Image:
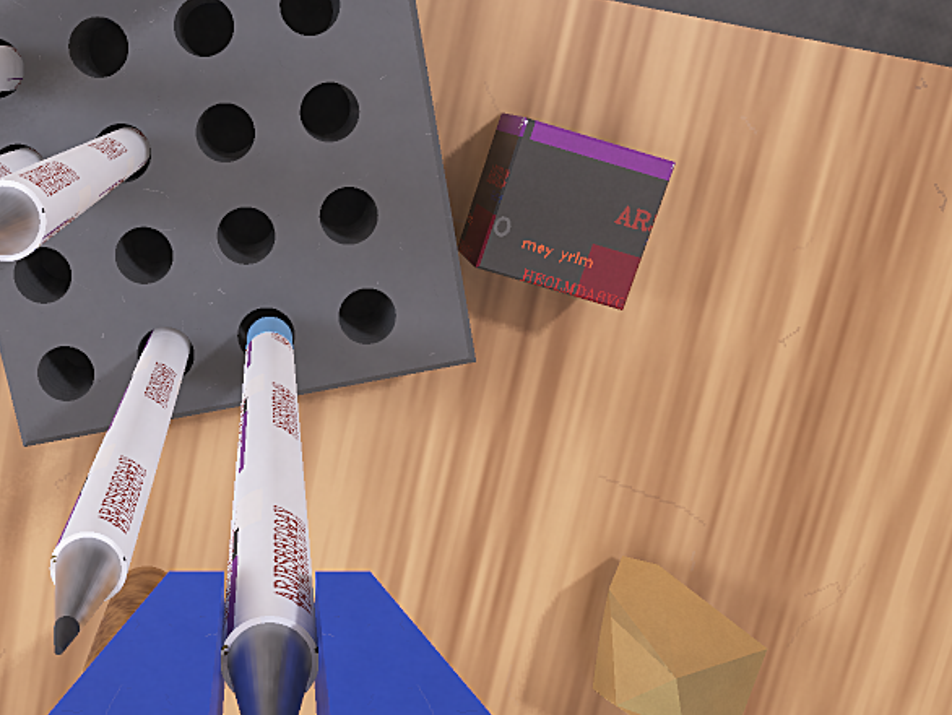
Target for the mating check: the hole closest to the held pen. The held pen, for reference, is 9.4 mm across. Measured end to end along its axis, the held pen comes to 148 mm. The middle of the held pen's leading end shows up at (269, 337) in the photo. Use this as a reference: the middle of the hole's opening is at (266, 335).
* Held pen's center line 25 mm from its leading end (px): (269, 369)
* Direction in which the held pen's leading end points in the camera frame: [0.00, -0.18, 0.98]
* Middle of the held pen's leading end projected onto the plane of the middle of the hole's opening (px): (269, 334)
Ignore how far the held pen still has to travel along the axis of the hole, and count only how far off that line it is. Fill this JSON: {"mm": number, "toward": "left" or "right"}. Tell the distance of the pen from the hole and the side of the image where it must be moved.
{"mm": 1, "toward": "left"}
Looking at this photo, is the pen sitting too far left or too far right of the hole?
It's sitting too far right.
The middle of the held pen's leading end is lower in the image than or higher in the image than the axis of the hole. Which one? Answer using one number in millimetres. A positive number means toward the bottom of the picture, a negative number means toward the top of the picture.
0
